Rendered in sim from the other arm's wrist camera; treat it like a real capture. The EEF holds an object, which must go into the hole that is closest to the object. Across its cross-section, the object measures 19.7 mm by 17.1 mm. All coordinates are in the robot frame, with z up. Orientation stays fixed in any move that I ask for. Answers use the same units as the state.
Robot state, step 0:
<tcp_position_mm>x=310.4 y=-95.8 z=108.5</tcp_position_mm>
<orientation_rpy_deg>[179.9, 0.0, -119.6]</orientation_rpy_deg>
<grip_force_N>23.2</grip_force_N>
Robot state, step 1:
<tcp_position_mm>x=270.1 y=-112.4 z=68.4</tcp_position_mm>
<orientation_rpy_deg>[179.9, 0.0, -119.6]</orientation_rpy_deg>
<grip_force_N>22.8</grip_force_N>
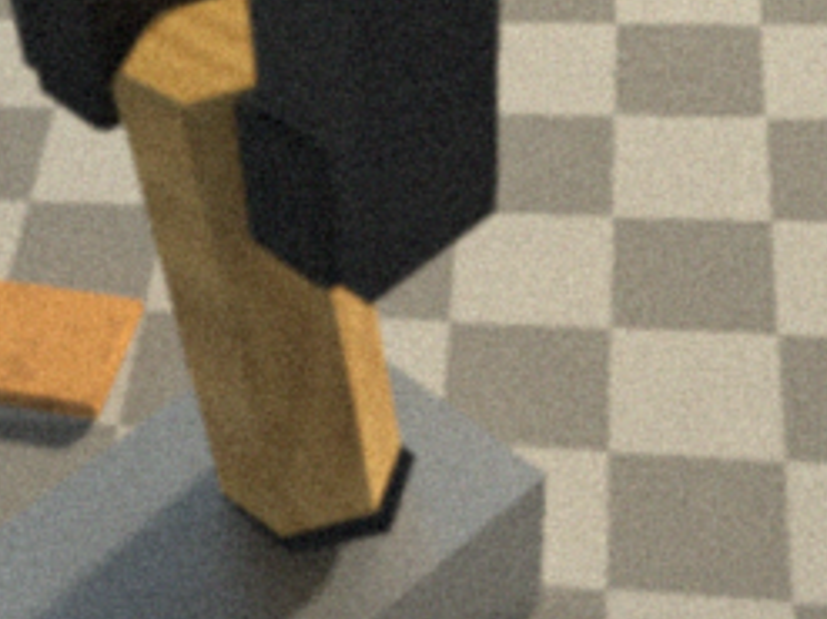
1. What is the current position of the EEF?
x=270.1 y=-112.4 z=68.4
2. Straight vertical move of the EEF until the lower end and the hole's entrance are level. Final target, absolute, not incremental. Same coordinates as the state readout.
x=270.1 y=-112.4 z=67.1
